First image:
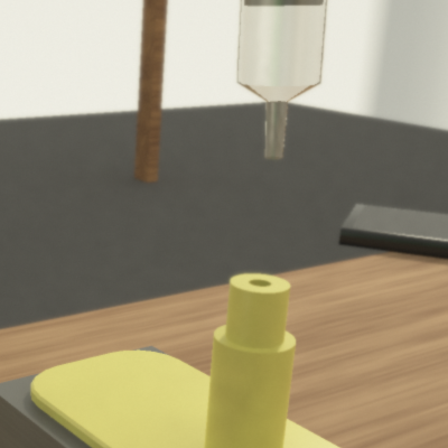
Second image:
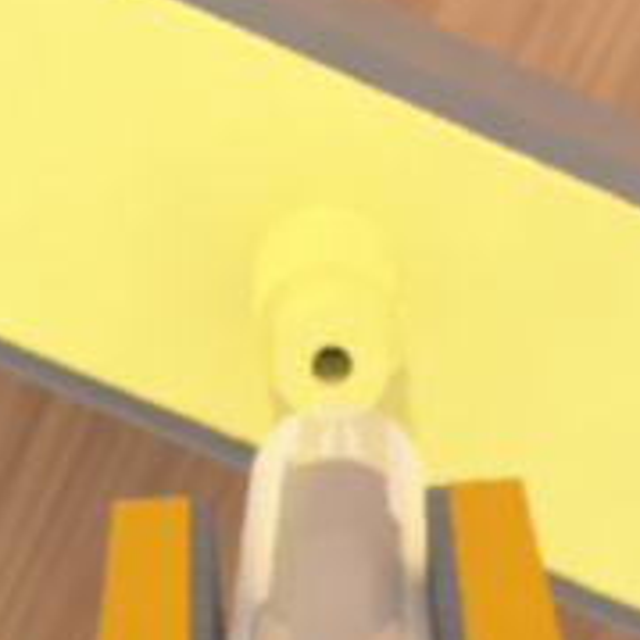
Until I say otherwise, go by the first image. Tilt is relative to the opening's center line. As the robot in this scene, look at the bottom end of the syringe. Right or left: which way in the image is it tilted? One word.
right
